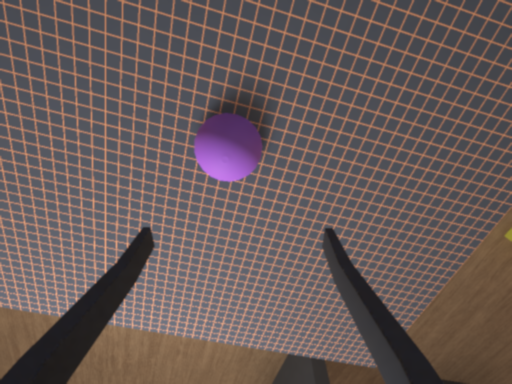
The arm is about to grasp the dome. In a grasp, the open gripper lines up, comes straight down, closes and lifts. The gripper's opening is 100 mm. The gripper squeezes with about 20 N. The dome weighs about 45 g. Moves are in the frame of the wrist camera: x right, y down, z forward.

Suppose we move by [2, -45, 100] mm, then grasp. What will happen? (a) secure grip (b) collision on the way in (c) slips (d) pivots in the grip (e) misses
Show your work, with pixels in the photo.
Open fingertips: [195, 172] and [298, 172]
Their height above the table: 14 mm
Way in: clear.
The fingers overlap it by 16 mm from their tips.
They meet a corner or a slope.
That's too steep for friction to hold.
Answer: c
